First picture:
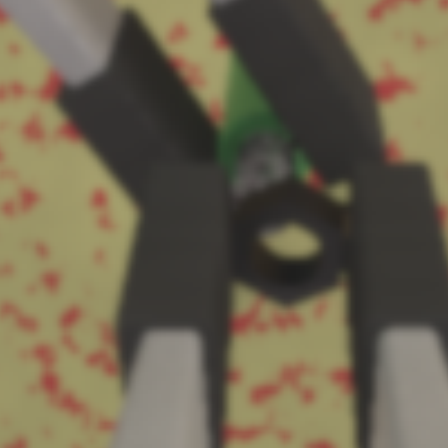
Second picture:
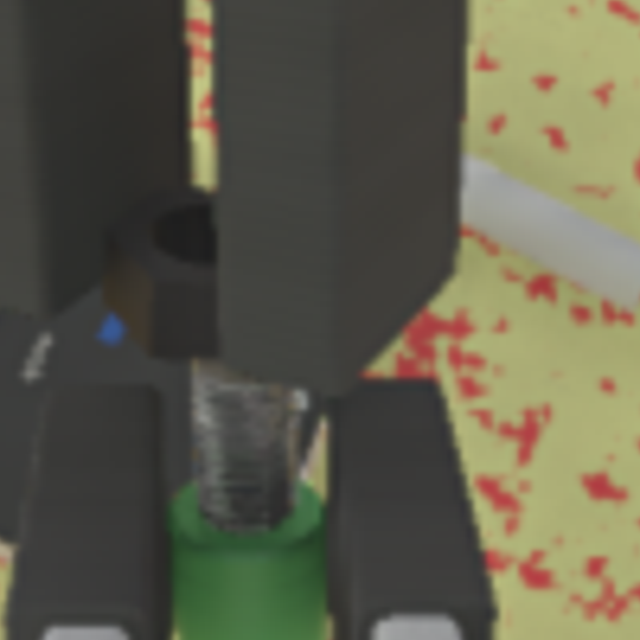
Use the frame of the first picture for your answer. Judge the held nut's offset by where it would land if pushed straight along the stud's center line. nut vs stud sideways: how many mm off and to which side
3.4 mm, right

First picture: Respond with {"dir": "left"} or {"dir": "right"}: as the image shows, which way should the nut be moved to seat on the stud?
{"dir": "left"}

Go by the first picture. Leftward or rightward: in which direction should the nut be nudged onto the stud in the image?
Leftward

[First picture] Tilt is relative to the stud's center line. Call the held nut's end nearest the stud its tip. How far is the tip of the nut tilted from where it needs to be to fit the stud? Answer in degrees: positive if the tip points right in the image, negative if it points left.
+7°

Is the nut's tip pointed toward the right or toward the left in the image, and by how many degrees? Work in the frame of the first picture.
Toward the right, 7°

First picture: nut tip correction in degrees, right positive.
-7
